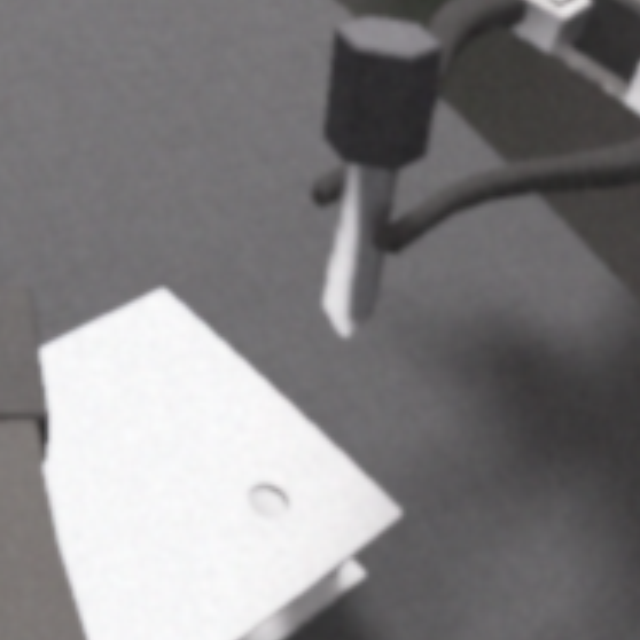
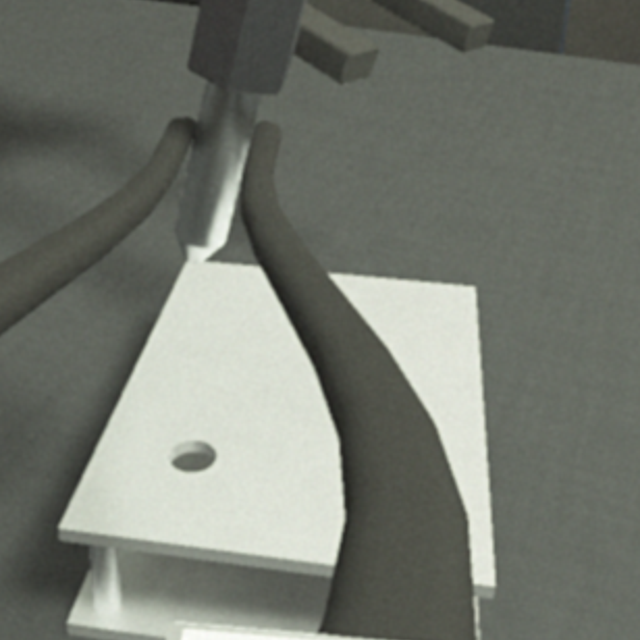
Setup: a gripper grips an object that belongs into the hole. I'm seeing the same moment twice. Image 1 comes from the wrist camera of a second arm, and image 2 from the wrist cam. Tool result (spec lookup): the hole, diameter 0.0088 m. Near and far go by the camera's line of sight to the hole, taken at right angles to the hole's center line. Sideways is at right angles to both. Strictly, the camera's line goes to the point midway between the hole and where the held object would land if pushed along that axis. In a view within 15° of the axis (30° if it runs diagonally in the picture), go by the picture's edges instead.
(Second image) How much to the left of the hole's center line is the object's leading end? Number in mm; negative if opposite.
-0.6
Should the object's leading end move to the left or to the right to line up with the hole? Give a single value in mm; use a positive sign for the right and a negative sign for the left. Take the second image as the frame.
-0.6
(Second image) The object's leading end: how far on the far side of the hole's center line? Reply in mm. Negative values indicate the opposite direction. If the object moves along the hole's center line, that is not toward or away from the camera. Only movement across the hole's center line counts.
-3.3
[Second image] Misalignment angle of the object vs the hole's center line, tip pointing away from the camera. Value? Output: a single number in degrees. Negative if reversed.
4
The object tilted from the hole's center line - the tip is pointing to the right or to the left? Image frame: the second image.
left
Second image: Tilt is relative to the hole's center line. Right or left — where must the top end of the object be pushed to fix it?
It must be pushed to the left.
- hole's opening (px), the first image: [268, 500]
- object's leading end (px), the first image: [345, 331]
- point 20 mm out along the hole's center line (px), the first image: [300, 433]
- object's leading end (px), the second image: [193, 260]
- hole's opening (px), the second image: [192, 456]
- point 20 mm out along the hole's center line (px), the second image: [191, 365]
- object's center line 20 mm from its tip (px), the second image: [218, 152]
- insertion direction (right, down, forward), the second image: [-0.02, 0.92, 0.40]
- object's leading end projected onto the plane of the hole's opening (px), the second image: [196, 468]
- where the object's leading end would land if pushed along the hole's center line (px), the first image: [274, 488]
